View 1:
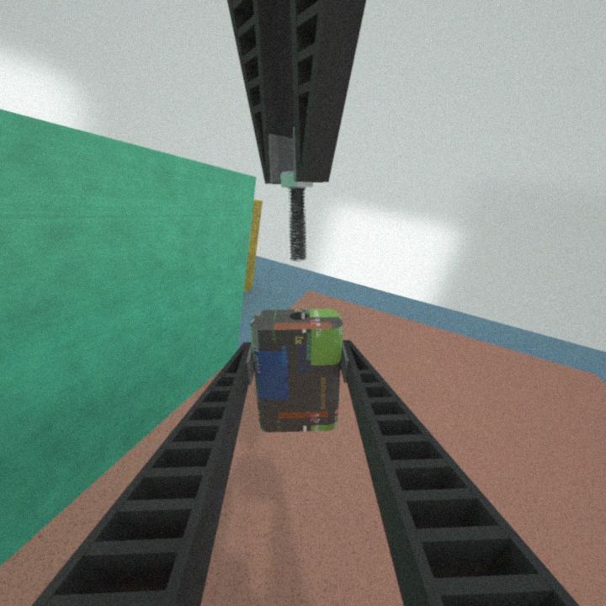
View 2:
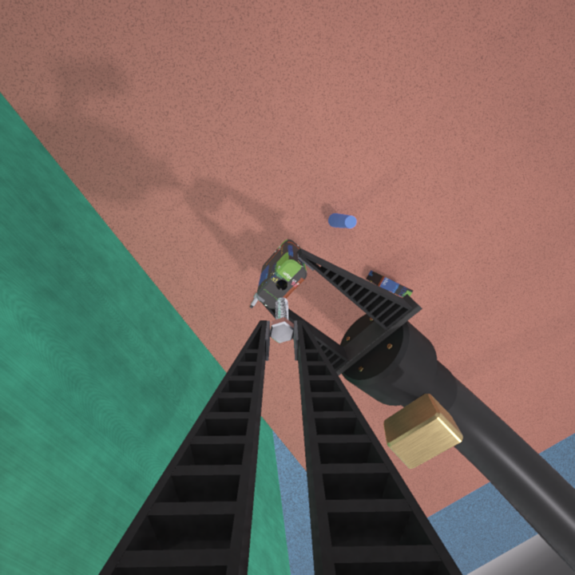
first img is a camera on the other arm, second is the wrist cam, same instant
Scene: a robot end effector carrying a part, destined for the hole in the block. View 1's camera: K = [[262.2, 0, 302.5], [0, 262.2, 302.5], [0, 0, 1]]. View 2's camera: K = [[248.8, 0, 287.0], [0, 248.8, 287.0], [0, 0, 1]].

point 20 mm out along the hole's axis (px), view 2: [281, 297]
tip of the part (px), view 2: [282, 302]
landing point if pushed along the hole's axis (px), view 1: [298, 316]
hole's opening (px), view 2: [281, 285]
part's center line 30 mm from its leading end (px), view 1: [297, 185]
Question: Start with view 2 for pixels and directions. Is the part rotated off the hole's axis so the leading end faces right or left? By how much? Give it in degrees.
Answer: 0°
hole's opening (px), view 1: [298, 316]
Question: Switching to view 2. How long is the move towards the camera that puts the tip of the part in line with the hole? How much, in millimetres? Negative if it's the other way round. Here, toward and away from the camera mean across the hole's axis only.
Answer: 0
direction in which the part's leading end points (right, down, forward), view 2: [-0.02, -0.42, 0.91]
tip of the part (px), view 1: [298, 259]
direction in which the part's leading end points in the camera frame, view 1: [0.01, 0.93, 0.37]
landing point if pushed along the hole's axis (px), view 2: [282, 285]
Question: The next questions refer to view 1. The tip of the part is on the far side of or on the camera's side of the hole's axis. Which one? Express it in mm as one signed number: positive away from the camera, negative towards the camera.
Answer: 0
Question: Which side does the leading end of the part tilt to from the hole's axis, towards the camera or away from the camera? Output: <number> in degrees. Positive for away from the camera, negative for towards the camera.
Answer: 0
